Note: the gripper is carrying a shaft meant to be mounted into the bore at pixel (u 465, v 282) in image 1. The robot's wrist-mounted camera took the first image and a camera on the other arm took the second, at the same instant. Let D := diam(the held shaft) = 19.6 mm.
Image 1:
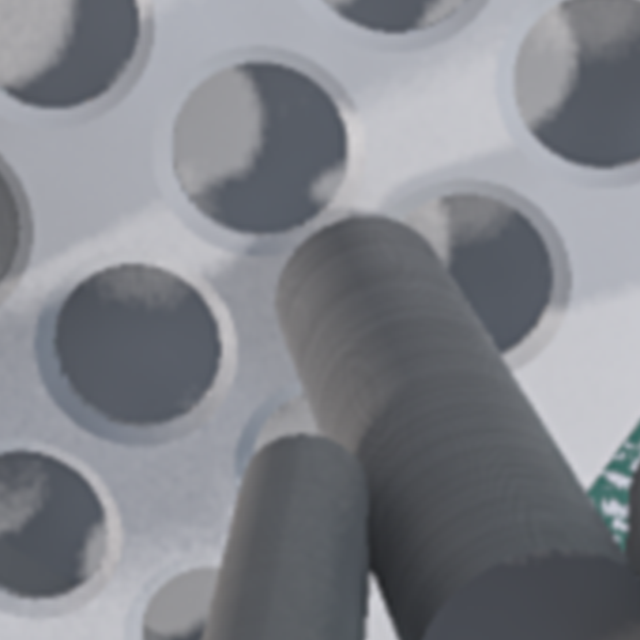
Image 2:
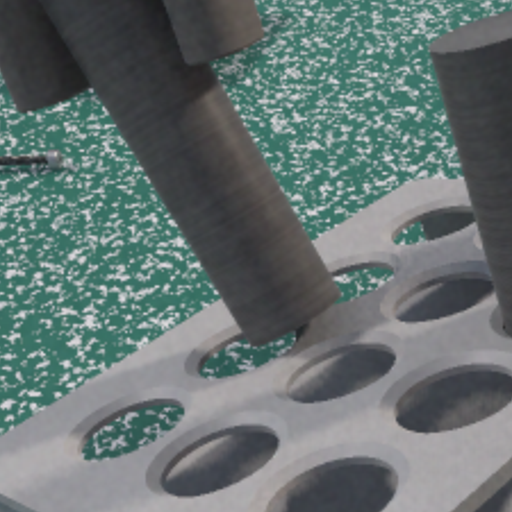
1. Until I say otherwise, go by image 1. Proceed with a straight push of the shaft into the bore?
No. Swing the shaft's rear end 15° left and 7° to the near side, pivoting on its tip. Shift the shaft 12 mm right and 2 mm to the near side. Then guide it straight in.
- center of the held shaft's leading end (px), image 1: [361, 297]
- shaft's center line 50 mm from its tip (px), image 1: [474, 525]
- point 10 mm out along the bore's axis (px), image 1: [466, 307]
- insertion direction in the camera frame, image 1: [0.00, -0.39, 0.92]
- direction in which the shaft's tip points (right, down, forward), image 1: [-0.24, -0.49, 0.84]
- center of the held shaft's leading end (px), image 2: [295, 319]
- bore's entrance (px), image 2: [243, 345]
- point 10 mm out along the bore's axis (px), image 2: [224, 299]
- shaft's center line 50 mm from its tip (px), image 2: [149, 71]
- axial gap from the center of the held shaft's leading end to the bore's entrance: 3 mm
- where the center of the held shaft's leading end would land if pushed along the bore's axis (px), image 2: [301, 332]
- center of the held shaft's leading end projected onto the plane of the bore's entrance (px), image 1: [362, 290]

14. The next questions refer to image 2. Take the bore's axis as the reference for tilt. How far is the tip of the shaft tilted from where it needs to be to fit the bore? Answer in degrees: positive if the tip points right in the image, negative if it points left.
+9°

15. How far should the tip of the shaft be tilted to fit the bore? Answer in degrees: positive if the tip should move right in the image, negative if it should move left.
-9°
